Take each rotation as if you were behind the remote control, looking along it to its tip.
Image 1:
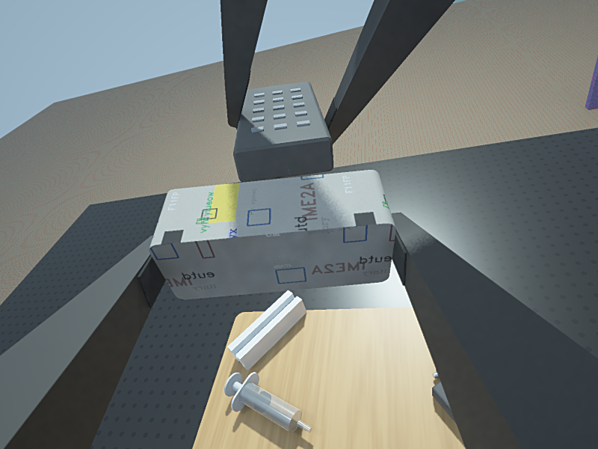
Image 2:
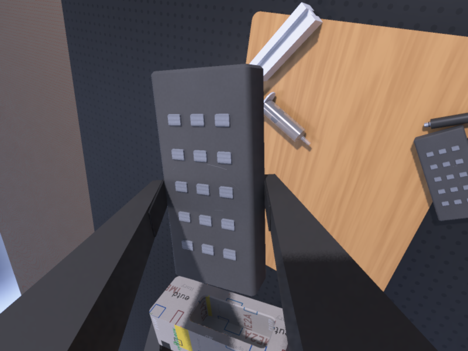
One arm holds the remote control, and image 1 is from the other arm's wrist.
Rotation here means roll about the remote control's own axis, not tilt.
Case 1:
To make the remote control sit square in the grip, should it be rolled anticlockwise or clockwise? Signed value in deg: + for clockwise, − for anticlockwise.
-25
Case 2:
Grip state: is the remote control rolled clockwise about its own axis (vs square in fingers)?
Yes
